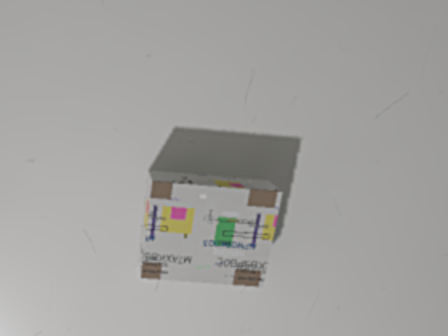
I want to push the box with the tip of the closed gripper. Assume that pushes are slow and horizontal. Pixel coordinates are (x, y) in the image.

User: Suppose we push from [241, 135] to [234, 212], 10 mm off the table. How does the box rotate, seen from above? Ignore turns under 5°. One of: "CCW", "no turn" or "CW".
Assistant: CW
